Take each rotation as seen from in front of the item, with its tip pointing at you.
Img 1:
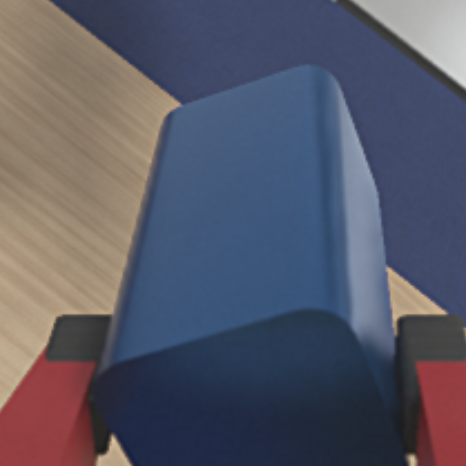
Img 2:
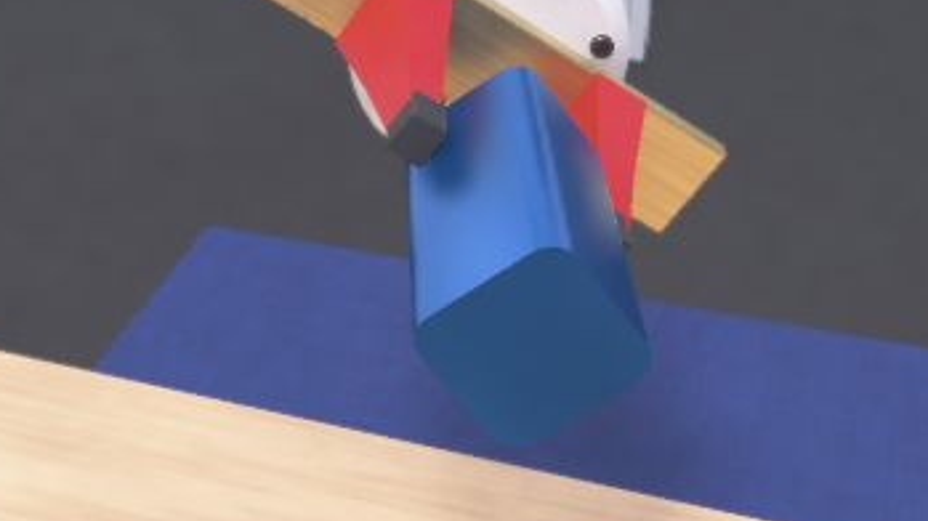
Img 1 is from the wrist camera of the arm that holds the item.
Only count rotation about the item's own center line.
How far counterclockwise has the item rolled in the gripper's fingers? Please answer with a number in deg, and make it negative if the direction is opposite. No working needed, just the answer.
-19.5

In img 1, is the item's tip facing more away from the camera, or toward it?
away

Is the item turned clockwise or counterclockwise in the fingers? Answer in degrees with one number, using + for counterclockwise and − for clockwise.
-19.5
